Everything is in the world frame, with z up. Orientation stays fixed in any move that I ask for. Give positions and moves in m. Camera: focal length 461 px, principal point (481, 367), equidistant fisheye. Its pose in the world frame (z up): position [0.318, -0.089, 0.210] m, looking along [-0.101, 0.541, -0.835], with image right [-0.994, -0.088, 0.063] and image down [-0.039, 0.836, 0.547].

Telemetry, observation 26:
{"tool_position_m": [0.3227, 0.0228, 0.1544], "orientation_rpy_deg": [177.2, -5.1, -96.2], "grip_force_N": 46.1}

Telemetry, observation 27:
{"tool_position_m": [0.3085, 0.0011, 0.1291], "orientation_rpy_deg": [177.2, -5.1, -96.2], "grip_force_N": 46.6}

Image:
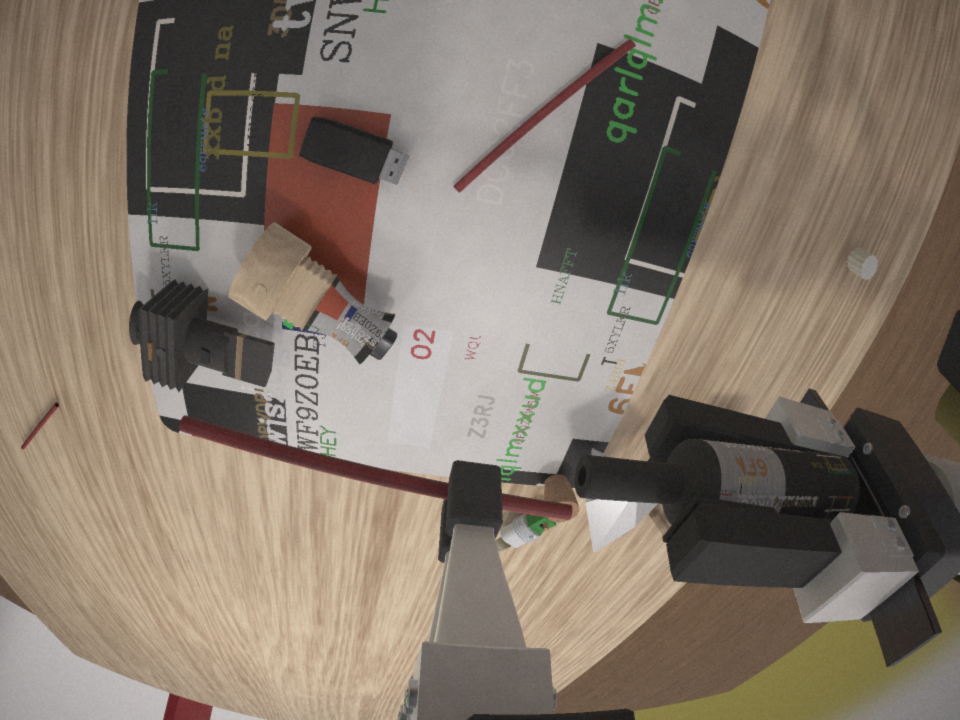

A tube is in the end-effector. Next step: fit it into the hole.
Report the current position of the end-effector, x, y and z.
[0.3085, 0.0011, 0.1291]
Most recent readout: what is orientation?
[177.2, -5.1, -96.2]
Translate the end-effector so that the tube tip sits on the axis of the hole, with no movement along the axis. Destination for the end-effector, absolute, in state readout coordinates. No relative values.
[0.3074, -0.0044, 0.1199]
